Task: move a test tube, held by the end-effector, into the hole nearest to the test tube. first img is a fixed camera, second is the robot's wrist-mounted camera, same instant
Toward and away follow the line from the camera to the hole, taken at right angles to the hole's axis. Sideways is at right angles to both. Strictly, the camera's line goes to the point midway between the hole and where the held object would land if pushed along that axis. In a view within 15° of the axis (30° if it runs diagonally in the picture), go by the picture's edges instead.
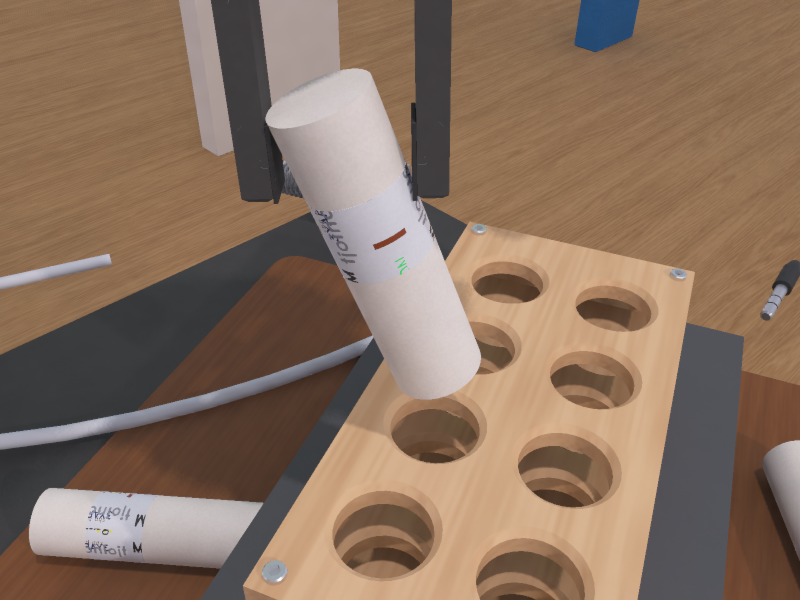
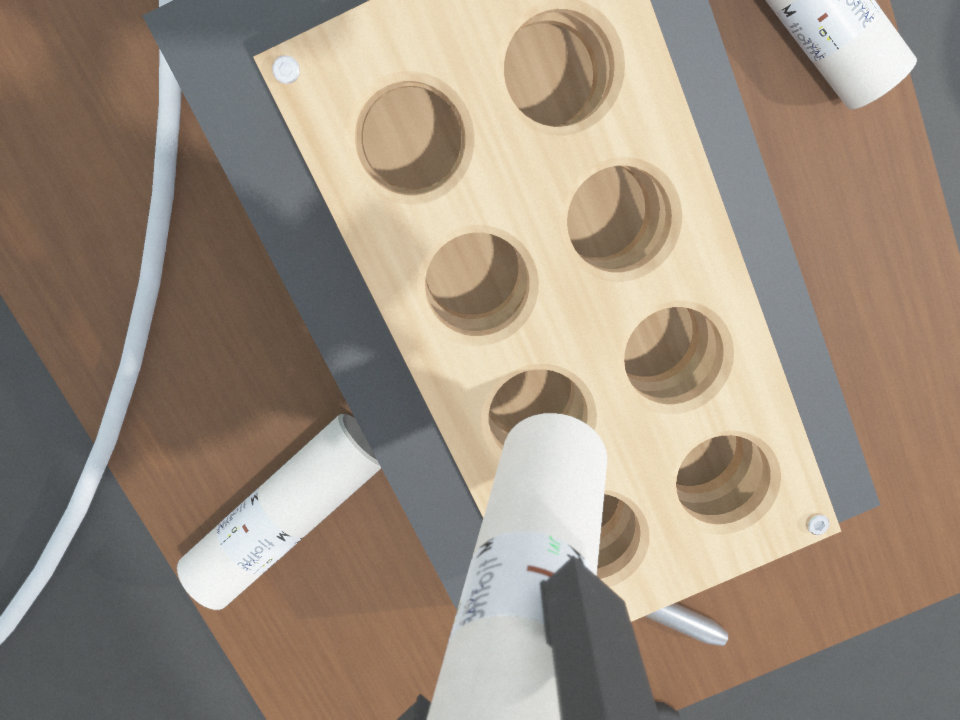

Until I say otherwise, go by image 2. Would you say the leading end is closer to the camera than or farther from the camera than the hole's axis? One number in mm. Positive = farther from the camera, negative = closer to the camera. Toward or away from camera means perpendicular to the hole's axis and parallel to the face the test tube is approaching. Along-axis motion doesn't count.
0.8
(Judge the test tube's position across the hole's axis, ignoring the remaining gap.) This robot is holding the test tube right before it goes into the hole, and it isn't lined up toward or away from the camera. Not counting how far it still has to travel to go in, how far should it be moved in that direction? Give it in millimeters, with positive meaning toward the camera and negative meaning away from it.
+0.8 mm
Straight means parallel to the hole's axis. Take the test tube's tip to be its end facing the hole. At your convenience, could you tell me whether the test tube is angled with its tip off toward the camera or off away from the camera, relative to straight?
Toward
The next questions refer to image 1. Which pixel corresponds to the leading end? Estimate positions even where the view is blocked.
(439, 368)
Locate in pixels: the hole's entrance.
(435, 423)
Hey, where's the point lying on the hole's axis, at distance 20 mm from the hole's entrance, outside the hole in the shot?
(438, 372)
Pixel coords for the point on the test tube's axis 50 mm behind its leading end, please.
(372, 219)
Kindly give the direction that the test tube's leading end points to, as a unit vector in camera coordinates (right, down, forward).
[0.34, 0.74, 0.58]
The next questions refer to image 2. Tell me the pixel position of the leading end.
(555, 454)
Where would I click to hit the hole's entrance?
(539, 419)
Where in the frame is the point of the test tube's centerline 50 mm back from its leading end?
(524, 617)
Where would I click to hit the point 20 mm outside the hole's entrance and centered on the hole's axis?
(550, 448)
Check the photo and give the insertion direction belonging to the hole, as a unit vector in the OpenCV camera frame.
[-0.06, -0.27, 0.96]
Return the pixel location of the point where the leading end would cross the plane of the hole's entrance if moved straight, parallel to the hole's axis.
(541, 422)
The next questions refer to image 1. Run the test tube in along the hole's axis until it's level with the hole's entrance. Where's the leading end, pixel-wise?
(435, 425)
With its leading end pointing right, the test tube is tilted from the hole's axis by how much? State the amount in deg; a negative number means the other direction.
20.4
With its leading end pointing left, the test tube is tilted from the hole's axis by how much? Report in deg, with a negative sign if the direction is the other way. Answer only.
-20.4
